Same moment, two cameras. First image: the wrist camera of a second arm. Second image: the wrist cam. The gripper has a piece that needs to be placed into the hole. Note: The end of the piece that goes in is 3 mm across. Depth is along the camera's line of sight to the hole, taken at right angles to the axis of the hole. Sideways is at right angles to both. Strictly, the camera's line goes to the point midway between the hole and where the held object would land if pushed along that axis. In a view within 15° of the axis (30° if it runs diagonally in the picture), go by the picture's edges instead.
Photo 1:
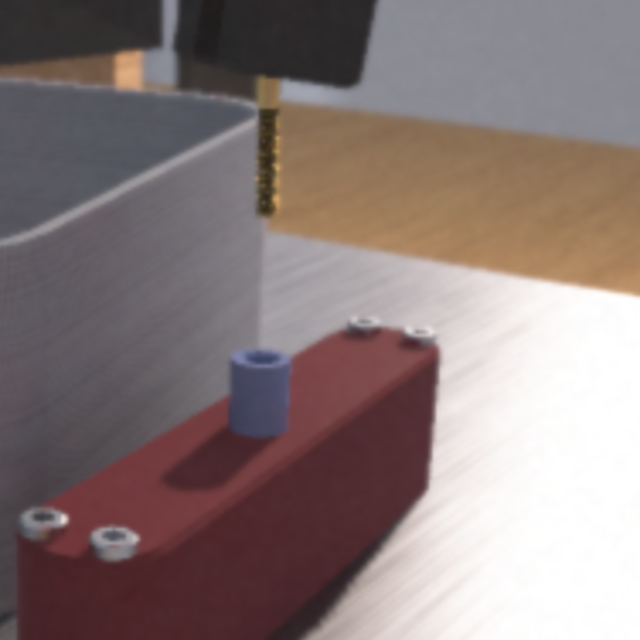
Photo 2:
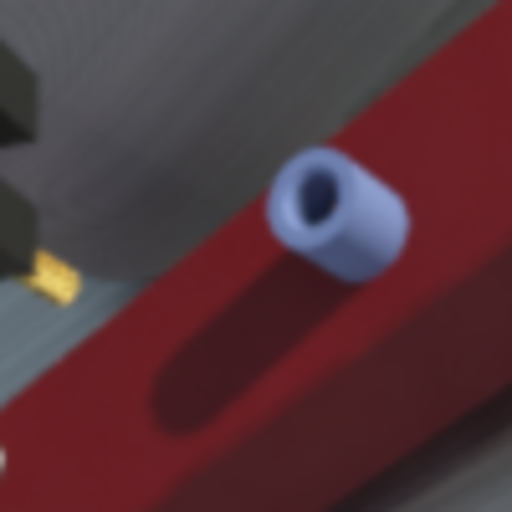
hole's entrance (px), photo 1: [260, 357]
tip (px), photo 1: [266, 216]
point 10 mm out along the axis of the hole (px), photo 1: [264, 289]
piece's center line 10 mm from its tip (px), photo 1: [267, 137]
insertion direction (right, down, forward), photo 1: [-0.02, 0.93, 0.36]
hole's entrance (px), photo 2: [311, 198]
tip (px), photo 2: [64, 288]
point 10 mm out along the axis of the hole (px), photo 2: [256, 161]
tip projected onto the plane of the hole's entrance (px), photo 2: [215, 361]
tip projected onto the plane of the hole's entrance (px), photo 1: [258, 395]
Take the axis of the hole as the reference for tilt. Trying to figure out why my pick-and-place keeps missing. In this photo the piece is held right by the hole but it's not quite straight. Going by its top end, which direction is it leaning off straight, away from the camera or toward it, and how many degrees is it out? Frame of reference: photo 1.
Away from the camera, 3.0°
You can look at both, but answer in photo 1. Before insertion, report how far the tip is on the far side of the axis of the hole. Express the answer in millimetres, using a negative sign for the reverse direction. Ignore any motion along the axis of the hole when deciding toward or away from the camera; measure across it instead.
-16.1
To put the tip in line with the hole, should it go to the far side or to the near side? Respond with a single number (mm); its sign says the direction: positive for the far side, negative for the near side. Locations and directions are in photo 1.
16.1
